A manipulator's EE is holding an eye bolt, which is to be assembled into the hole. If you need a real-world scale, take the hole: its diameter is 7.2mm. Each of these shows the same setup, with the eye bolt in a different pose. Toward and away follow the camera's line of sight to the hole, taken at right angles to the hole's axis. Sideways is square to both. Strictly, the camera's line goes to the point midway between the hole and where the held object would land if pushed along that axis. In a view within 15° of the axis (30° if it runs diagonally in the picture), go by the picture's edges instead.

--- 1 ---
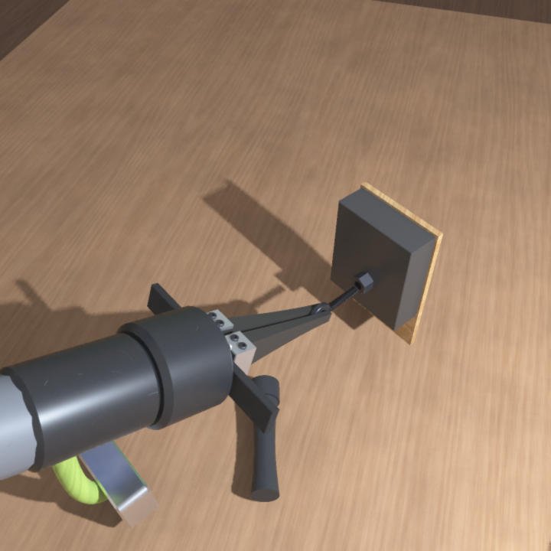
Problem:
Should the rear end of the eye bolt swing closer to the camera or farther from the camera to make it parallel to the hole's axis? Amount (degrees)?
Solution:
Farther, 3°

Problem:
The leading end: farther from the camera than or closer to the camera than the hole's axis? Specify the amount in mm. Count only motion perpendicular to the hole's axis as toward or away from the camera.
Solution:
Farther, 1.3 mm
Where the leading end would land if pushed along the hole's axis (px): [358, 287]
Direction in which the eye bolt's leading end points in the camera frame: [0.73, -0.46, 0.51]

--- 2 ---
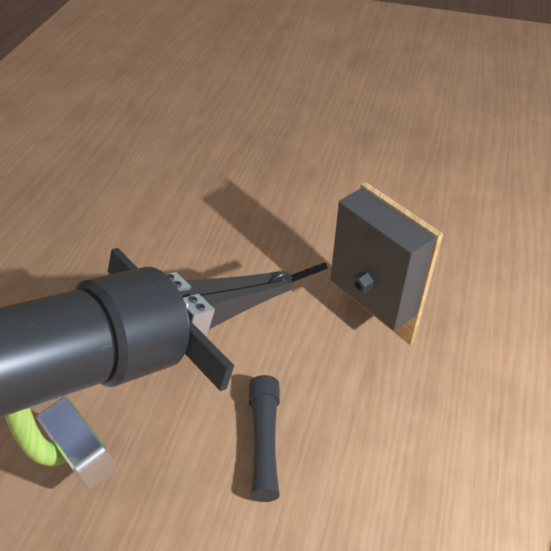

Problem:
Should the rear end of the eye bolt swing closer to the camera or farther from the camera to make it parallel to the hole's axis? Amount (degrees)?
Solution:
Closer, 8°

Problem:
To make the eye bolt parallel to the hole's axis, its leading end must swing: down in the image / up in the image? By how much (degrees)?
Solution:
Up, 11°

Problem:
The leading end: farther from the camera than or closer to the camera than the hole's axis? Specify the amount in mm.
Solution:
Farther, 2.8 mm
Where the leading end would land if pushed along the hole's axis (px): [337, 258]
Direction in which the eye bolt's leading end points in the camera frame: [0.89, -0.33, 0.31]
